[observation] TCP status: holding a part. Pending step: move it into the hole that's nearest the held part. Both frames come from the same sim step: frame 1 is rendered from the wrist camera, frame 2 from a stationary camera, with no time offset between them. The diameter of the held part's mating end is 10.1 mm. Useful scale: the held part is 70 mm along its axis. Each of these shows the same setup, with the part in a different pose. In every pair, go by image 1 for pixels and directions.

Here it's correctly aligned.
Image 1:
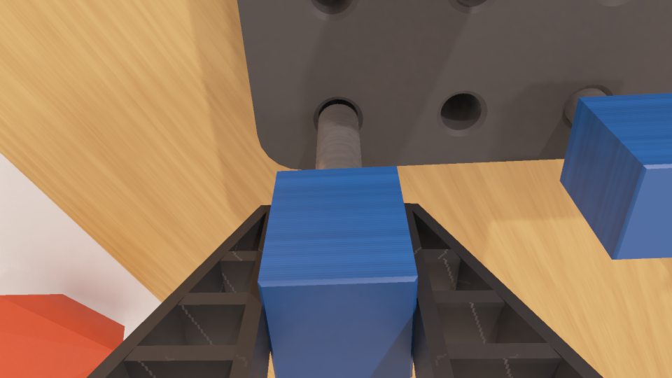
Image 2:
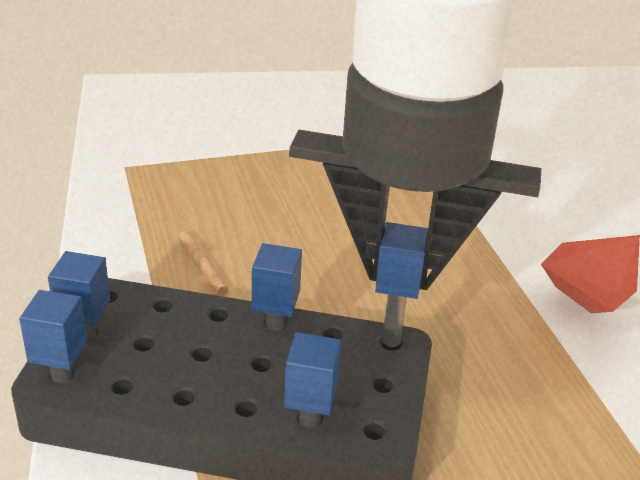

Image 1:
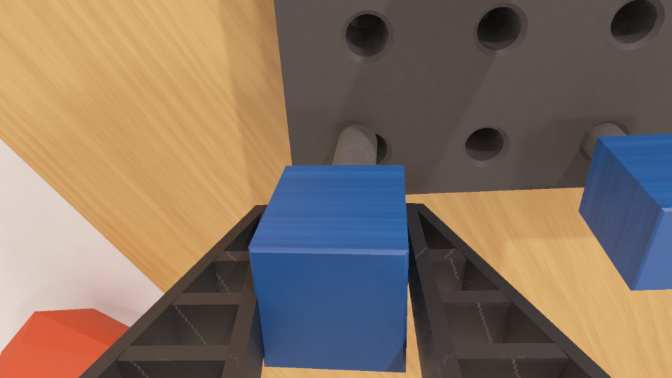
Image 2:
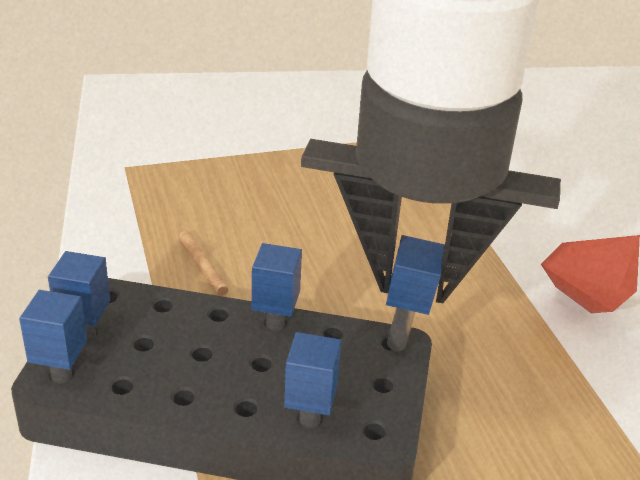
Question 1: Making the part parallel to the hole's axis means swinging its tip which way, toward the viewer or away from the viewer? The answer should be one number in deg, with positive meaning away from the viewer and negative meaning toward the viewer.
-9
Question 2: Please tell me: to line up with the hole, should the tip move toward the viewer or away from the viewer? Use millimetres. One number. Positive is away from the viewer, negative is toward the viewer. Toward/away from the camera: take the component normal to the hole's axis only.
6
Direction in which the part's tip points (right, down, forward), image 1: [0.10, -0.43, 0.90]

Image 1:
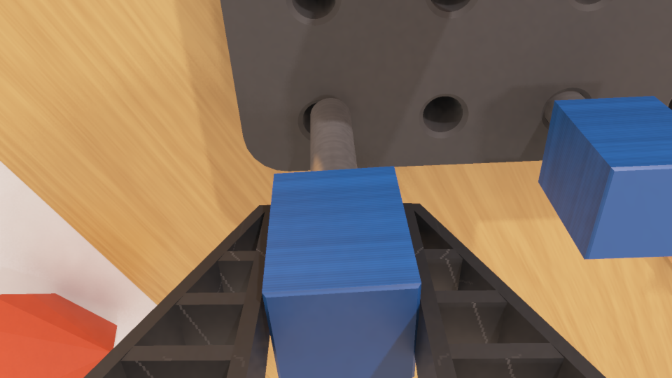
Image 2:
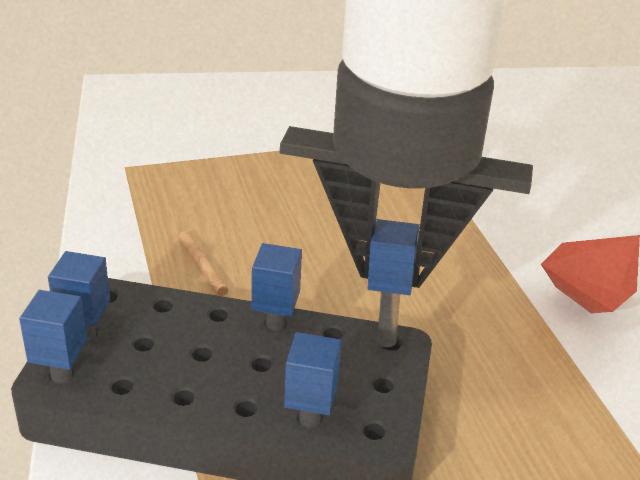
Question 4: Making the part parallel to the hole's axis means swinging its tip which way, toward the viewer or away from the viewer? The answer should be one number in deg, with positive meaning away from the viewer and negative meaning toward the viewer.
2
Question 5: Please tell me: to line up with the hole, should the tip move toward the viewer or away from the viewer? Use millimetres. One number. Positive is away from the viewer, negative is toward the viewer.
3
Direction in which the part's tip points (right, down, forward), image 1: [-0.03, -0.59, 0.81]
